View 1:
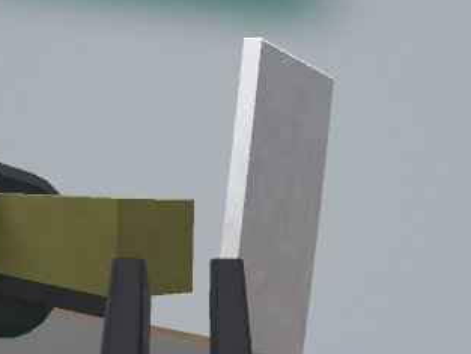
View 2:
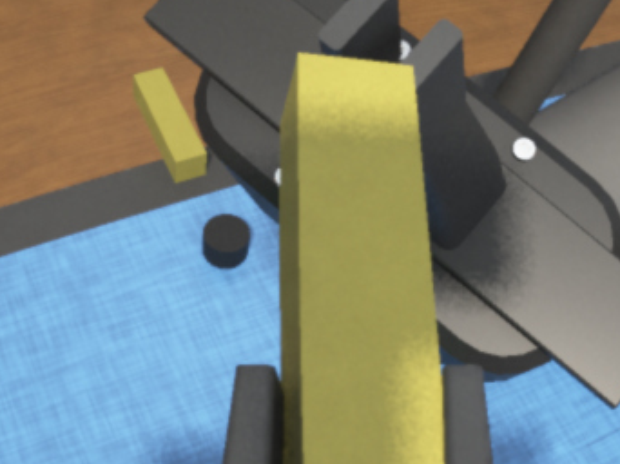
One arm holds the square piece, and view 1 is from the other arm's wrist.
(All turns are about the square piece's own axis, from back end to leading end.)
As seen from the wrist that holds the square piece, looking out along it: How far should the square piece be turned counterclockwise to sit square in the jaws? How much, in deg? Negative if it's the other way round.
14
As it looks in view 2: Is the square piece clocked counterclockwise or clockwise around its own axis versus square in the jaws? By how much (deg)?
clockwise, 14°
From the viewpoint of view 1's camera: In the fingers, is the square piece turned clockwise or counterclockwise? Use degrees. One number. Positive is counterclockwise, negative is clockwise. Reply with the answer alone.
14
